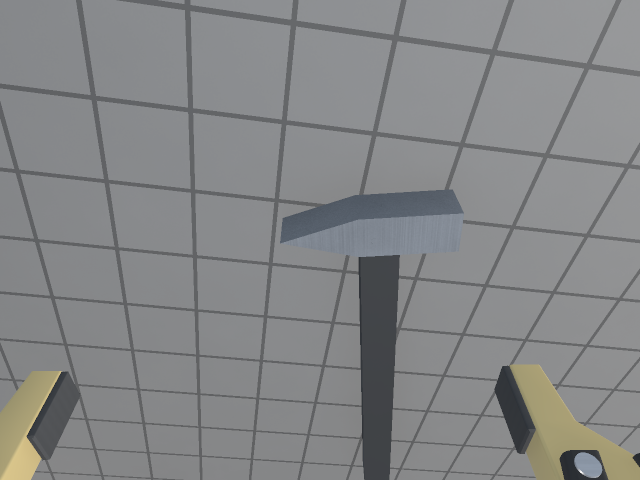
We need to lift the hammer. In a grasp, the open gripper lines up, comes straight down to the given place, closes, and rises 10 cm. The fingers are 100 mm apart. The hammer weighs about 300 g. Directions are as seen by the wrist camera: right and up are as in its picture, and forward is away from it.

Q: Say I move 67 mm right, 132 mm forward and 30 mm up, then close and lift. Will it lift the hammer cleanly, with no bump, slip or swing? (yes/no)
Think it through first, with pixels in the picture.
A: Open fingertips: (337, 247) and (528, 245)
Their height above the table: 6 mm
Way in: clear.
The fingers overlap it by 10 mm from their tips.
Width at the pads: 19 mm
Once gripped, the pads press on it head-on.
Weight: about 300 g
Center of mass: (383, 255), 2 mm horizontally from the middle of where it's gripped
The pads can hold that.
Answer: yes

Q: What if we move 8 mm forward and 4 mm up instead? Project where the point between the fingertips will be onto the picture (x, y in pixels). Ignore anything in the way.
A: (286, 355)

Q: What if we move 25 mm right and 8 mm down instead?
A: (391, 413)

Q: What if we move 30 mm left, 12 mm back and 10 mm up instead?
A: (140, 352)

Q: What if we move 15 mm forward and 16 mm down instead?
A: (290, 423)

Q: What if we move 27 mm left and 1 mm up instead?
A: (170, 373)

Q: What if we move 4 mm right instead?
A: (302, 380)
